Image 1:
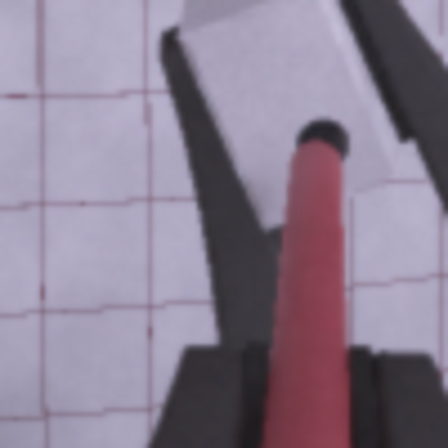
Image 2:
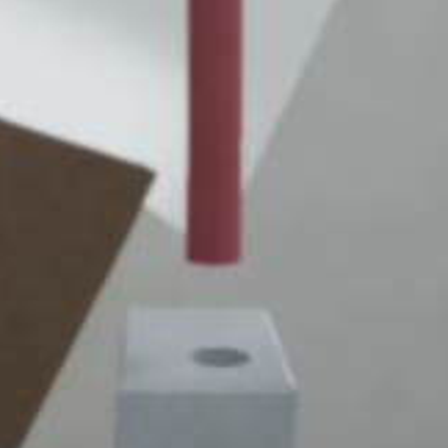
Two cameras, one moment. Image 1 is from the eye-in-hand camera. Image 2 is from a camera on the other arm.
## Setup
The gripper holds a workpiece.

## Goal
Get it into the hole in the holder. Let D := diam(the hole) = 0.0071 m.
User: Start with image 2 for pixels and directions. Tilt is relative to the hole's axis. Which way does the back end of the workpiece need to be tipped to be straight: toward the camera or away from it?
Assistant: The back end needs to be tipped toward the camera.

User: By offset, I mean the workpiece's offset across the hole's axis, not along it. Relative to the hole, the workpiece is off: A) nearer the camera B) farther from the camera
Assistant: B

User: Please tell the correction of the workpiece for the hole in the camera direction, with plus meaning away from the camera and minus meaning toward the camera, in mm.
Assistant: -1.0 mm

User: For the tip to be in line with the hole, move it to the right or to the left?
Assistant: Right
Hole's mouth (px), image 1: (323, 144)
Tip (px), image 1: (315, 166)
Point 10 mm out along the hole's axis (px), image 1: (326, 167)
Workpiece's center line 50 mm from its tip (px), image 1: (311, 295)
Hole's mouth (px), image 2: (219, 357)
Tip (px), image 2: (213, 260)
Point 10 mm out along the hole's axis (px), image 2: (222, 274)
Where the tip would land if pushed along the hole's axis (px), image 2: (209, 353)
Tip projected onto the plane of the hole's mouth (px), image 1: (312, 139)

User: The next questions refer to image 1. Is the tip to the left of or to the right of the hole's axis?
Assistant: Left

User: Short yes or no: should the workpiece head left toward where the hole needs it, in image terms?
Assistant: No
